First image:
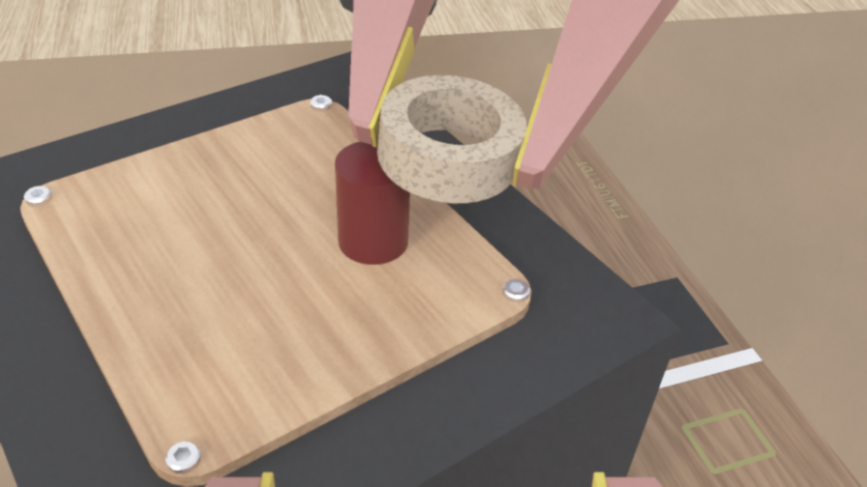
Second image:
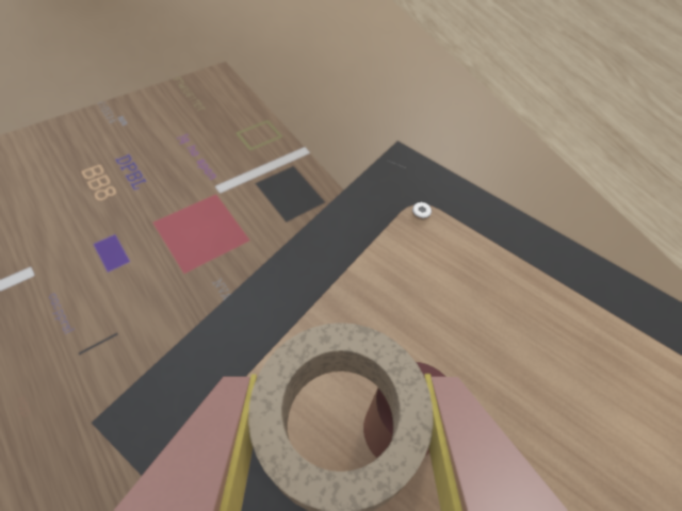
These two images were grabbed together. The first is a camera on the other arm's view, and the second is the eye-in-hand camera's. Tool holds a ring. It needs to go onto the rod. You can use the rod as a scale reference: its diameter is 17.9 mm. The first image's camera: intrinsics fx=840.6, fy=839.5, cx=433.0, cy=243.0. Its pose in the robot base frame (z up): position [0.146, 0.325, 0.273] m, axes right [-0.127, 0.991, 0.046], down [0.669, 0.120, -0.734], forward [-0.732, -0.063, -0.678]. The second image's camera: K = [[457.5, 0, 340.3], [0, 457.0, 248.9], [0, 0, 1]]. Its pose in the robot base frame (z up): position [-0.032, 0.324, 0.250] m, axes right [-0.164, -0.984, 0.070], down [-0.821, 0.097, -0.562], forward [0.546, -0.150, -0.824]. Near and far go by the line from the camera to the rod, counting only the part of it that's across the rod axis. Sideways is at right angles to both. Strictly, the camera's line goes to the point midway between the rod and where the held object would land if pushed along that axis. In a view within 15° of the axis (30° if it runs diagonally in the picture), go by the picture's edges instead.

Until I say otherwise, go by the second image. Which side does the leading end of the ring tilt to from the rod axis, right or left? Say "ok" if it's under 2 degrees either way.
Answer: right
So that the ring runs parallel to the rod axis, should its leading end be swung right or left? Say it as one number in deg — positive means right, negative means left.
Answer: -4
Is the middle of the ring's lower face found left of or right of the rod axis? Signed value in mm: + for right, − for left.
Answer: -12
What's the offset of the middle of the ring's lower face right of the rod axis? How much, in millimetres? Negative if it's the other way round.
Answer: -12
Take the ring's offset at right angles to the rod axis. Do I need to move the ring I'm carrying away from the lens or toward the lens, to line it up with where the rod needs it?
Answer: I need to move it away from the lens.
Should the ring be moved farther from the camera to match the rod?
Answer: Yes
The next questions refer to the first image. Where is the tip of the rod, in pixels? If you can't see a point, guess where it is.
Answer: x=373, y=162
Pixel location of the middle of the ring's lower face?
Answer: x=447, y=157
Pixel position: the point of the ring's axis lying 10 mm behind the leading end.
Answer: x=453, y=122
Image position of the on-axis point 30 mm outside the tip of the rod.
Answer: x=372, y=48
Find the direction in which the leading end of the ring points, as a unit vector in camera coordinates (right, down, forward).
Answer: [-0.11, 0.71, 0.69]
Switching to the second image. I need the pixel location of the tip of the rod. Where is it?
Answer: x=417, y=402
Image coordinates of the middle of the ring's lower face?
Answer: x=340, y=423
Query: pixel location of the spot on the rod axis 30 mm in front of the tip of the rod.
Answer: x=457, y=347
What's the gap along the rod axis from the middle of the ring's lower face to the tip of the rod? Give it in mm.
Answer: 2 mm
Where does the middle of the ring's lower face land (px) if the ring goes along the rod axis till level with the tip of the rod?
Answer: x=340, y=425
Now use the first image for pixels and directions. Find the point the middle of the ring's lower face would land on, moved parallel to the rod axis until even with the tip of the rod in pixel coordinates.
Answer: x=447, y=164
